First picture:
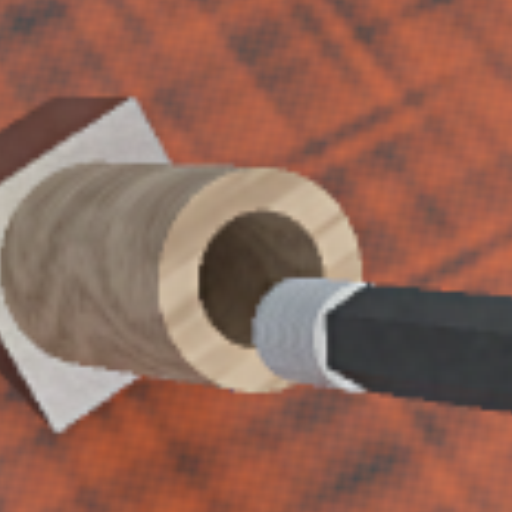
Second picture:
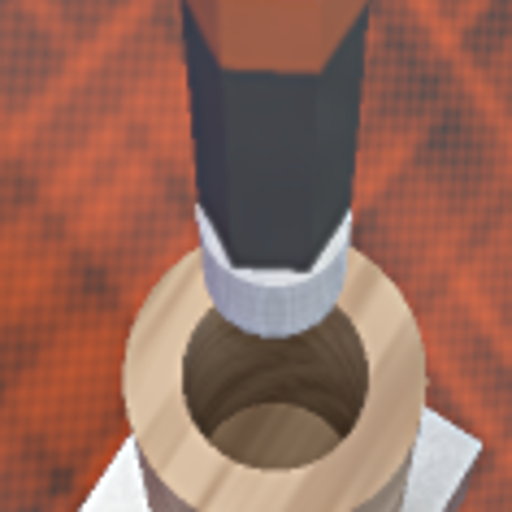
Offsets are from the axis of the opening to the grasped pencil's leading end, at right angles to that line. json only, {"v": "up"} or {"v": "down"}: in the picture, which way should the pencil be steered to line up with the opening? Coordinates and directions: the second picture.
{"v": "down"}
